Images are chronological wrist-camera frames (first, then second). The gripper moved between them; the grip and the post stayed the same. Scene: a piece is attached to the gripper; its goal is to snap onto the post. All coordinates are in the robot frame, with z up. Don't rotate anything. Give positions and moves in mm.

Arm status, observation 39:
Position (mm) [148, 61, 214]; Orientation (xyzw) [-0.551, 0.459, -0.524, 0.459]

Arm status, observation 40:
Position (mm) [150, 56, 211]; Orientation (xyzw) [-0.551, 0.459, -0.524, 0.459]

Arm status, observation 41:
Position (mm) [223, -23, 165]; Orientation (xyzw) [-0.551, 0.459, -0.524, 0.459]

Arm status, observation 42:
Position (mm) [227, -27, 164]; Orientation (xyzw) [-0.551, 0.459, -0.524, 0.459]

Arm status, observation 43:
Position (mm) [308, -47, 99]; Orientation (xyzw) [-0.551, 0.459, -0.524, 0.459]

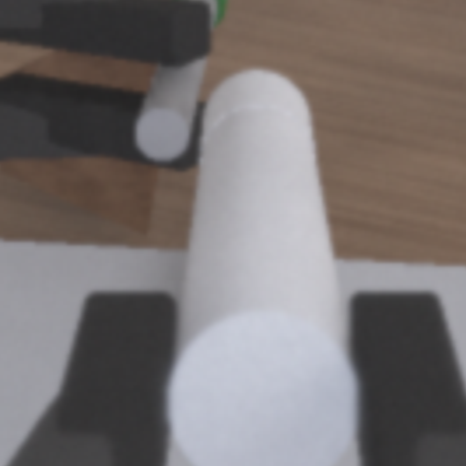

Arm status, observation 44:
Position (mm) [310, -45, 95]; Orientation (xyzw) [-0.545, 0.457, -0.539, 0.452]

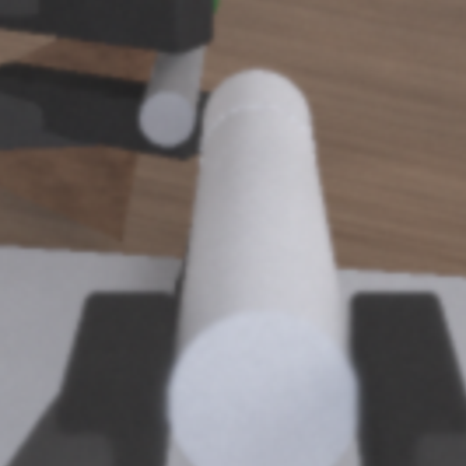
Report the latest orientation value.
[-0.545, 0.457, -0.539, 0.452]
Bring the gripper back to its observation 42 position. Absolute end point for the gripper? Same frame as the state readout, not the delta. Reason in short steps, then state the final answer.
Now at [310, -45, 95]
Move by [-83, 18, 69]
x: 310 - 83 = 227
y: -45 + 18 = -27
z: 95 + 69 = 164
Answer: [227, -27, 164]
